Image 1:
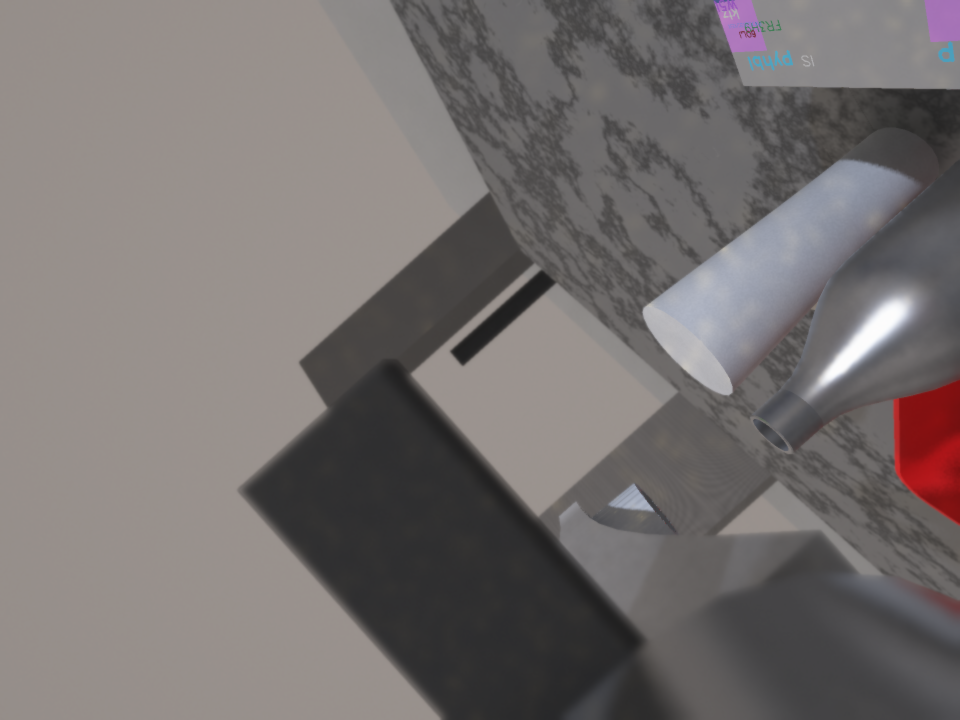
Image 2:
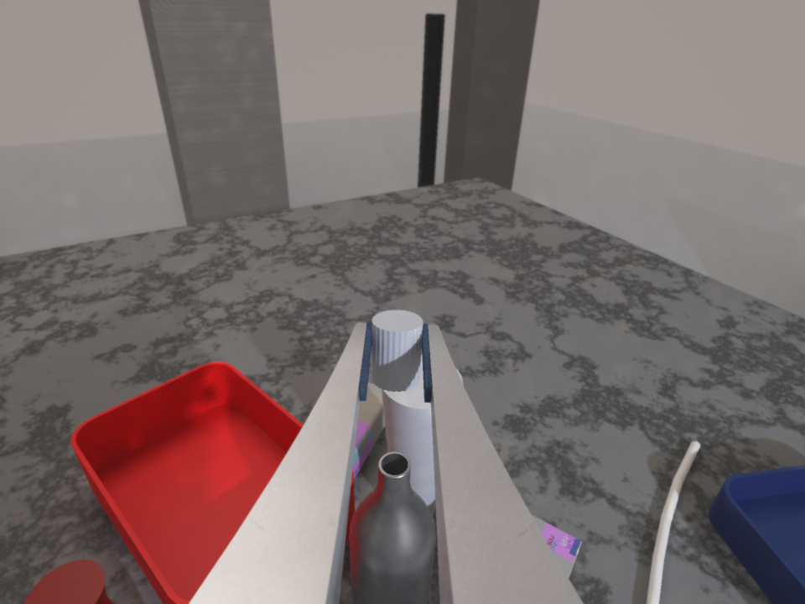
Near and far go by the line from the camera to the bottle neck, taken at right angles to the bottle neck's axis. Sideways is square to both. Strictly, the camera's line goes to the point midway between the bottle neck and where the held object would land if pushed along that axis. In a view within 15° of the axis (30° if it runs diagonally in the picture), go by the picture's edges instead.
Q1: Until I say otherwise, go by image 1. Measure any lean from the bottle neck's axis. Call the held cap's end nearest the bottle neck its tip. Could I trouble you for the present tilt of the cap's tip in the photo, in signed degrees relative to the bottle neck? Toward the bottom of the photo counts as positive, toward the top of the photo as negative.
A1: +3.1°
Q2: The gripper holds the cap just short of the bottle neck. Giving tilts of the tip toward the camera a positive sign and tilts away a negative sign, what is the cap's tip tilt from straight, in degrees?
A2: +7.3°
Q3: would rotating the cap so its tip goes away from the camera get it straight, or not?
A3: yes
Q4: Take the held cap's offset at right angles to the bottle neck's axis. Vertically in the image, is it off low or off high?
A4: High
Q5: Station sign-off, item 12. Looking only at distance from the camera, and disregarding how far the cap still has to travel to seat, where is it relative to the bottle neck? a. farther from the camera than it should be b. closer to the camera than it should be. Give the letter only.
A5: a
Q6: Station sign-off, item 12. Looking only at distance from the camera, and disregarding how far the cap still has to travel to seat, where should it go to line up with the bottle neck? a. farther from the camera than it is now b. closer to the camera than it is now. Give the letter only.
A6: b
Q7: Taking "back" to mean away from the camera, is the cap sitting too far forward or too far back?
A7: too far back
